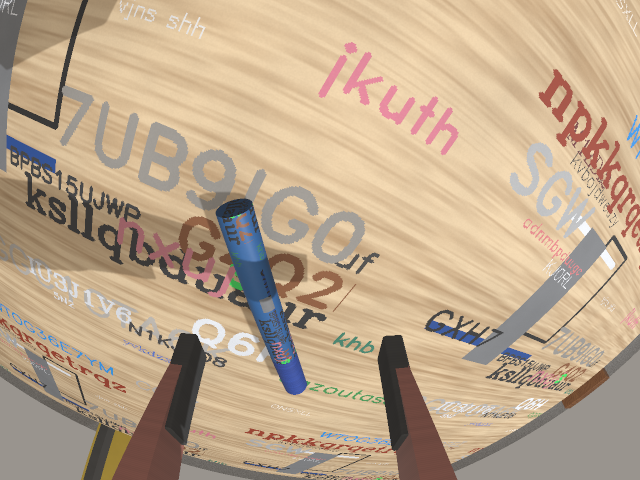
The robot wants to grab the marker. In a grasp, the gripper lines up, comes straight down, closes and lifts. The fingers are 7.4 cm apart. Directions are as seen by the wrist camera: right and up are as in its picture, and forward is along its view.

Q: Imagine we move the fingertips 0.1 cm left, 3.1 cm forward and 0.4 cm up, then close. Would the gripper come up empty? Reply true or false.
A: true

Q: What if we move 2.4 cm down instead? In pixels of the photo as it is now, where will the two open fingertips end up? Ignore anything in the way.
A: (207, 394) and (376, 397)

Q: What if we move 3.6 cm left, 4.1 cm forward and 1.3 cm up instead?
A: (169, 296) and (297, 299)

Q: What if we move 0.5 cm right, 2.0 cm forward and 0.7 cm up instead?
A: (227, 319) and (383, 319)
